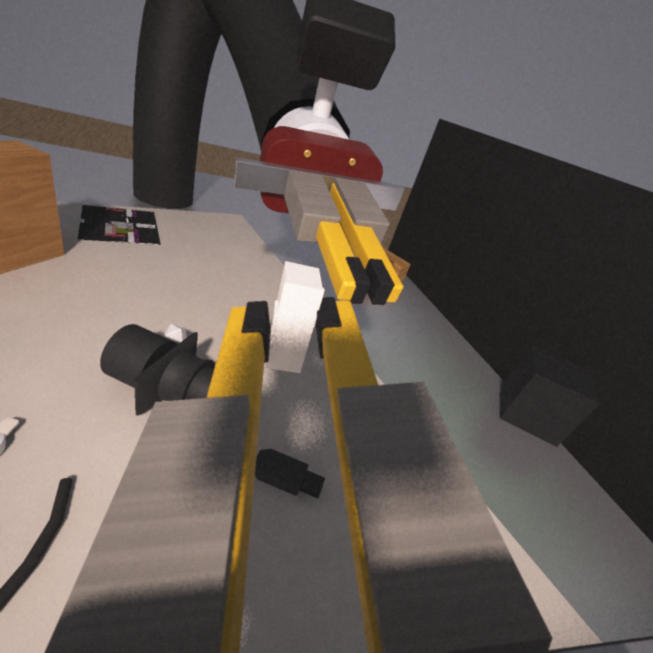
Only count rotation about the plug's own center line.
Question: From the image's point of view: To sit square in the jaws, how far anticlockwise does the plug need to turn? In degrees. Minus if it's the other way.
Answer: 15.9

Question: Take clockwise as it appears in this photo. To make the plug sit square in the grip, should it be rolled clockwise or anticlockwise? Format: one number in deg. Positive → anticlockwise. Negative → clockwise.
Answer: 15.9

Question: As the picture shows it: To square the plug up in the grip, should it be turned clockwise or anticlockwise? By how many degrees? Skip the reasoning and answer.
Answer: 15.9° anticlockwise

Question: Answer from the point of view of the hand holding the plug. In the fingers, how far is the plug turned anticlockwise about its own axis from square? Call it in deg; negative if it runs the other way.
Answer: -15.9
